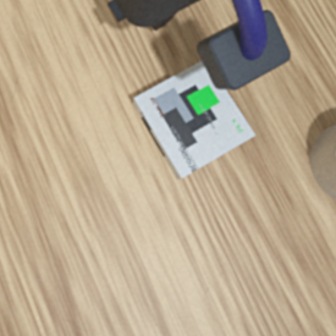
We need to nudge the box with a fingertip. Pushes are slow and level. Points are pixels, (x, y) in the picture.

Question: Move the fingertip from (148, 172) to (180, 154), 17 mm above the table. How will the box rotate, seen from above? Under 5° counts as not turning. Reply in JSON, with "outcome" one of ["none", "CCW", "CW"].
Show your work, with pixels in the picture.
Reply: In the picture, it goes mostly right.
The center of mass is at (191, 119).
The push's line passes below the center of mass.
Pushing right, below the center of mass, turns it counterclockwise.
Answer: {"outcome": "CCW"}
